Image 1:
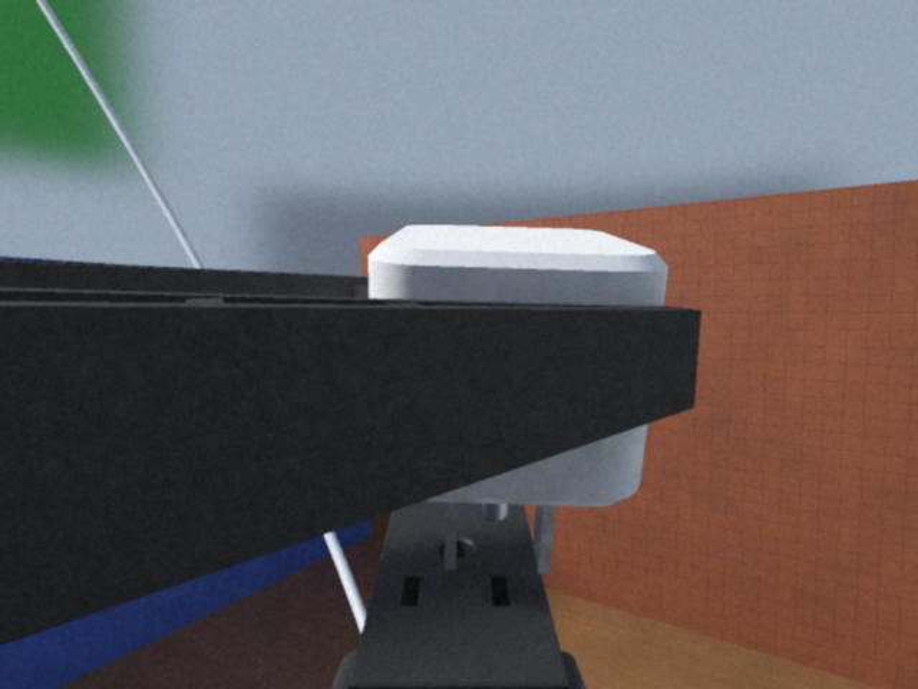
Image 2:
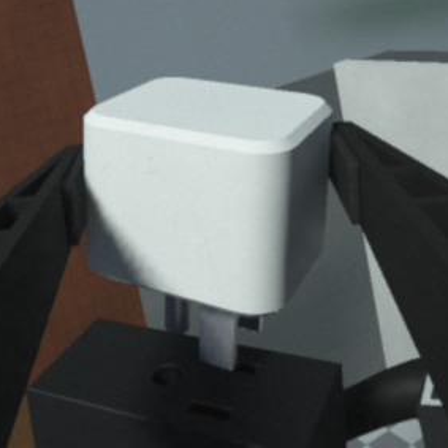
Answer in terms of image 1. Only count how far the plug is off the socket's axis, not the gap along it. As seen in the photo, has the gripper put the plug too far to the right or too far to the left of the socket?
It has put it too far to the right.
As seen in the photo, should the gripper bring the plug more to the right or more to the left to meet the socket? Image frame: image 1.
It should bring it more to the left.
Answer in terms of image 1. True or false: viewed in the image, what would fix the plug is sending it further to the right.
False
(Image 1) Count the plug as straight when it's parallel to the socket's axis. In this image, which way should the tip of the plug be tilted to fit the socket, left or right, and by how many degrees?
Right, 2 degrees
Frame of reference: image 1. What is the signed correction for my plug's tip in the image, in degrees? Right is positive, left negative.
2°
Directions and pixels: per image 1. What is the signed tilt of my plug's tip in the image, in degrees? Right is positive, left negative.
-2°
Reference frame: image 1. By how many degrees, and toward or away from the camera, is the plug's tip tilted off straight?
6 degrees, away from the camera.
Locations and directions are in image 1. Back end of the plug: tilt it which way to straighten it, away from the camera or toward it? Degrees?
Away from the camera, 6°
